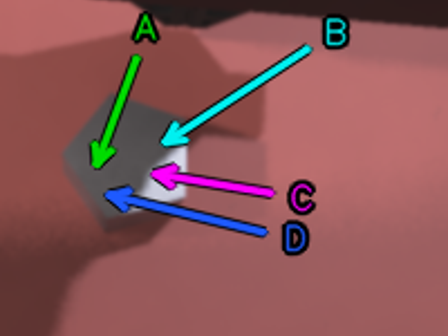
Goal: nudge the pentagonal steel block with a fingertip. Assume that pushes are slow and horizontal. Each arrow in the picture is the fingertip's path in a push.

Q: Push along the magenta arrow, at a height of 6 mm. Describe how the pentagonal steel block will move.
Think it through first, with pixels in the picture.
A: The push goes from (270, 193) to (155, 173).
In the picture, it goes mostly left.
The center of mass is at (128, 165). Projected to the push's height, it's at (127, 170).
The push's line passes through the center of mass.
Pushing left, through the center of mass, slides it with almost no turn.
Answer: It slides along with almost no turn.
